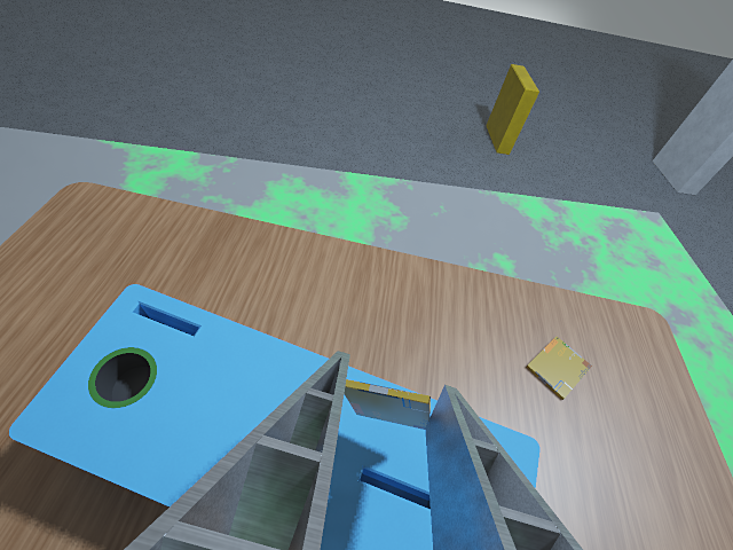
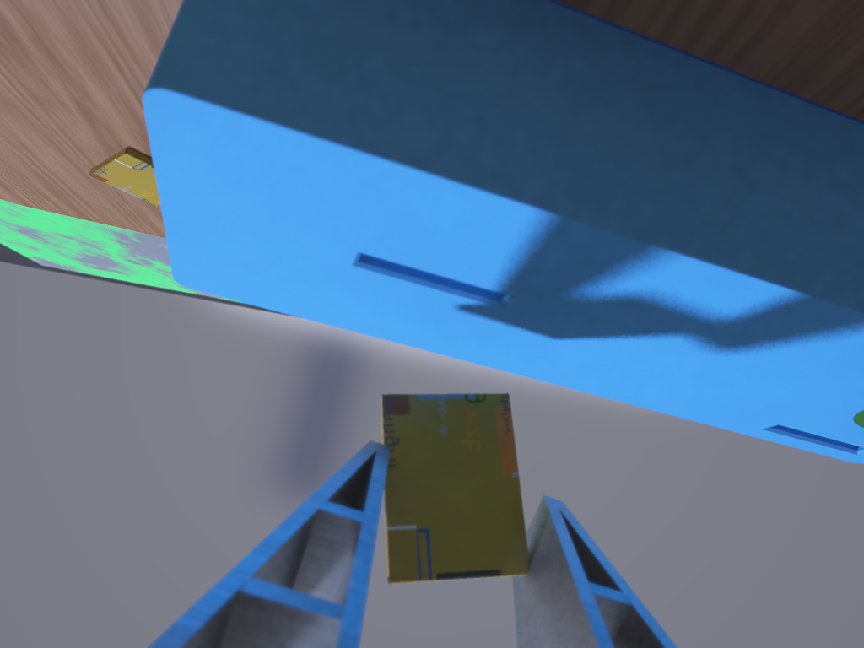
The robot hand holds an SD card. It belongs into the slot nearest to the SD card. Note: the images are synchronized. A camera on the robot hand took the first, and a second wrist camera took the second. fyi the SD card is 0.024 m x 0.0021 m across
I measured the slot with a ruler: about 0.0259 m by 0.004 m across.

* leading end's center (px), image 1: [392, 419]
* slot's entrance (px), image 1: [398, 489]
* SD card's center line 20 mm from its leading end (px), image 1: [387, 403]
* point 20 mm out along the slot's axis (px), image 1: [410, 482]
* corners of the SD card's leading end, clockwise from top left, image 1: [358, 408], [430, 424], [429, 430], [356, 414]
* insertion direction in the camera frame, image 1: [-0.13, 0.53, 0.84]
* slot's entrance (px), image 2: [433, 281]
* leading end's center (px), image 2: [445, 395]
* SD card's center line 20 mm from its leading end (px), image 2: [454, 505]
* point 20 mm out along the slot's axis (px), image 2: [412, 394]
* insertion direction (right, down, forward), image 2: [0.17, -0.91, 0.38]
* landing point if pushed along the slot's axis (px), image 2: [456, 328]
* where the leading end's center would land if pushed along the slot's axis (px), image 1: [386, 428]
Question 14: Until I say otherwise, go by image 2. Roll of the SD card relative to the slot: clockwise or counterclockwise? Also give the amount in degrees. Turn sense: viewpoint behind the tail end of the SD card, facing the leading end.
counterclockwise, 6°
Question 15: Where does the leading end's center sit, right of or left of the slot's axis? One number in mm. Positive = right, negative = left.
6
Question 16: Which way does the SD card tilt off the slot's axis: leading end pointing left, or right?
left
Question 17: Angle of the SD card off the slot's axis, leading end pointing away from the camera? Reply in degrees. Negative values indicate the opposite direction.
2
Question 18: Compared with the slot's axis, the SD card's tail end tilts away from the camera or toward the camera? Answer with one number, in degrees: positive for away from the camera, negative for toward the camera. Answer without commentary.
-2
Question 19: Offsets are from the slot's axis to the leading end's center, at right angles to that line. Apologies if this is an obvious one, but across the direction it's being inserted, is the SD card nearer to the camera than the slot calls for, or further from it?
further
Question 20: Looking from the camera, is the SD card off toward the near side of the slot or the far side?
Far side
